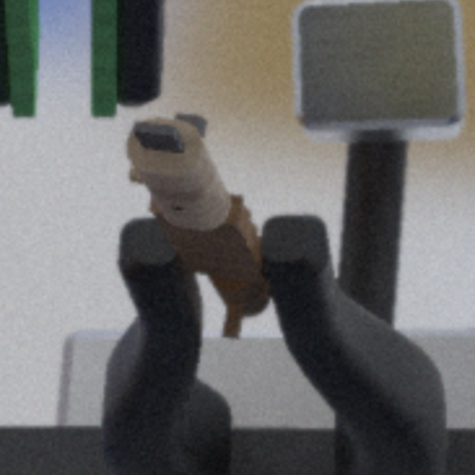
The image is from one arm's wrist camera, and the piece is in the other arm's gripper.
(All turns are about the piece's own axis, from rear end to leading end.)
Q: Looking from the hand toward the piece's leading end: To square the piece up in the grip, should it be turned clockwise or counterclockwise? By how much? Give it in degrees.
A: clockwise, 10°
